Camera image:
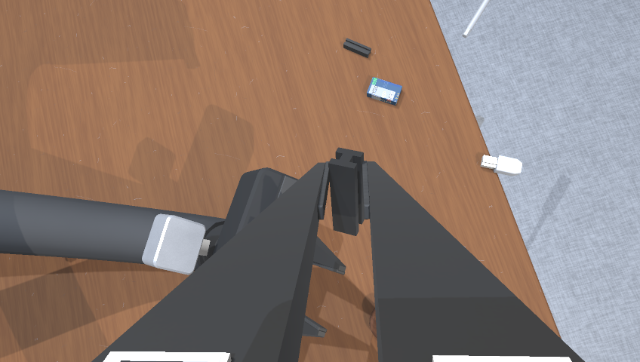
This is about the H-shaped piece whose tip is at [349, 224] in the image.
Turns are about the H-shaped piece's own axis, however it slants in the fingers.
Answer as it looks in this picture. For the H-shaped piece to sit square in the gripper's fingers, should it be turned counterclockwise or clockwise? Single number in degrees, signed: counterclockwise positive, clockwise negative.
20

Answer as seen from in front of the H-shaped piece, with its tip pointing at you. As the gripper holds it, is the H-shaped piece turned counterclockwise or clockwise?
Counterclockwise

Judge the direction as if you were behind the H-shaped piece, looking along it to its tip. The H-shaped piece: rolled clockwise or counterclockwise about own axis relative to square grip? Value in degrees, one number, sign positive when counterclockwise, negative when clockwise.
-20
